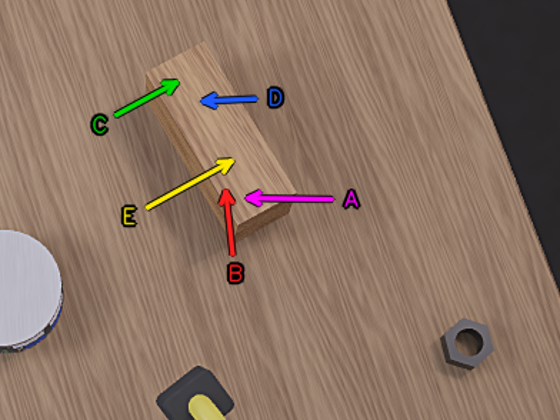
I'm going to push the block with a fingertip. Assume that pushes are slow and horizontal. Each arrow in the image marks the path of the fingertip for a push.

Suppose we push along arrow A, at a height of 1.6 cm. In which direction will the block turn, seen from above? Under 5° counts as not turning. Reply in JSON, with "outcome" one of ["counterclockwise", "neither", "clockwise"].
{"outcome": "clockwise"}
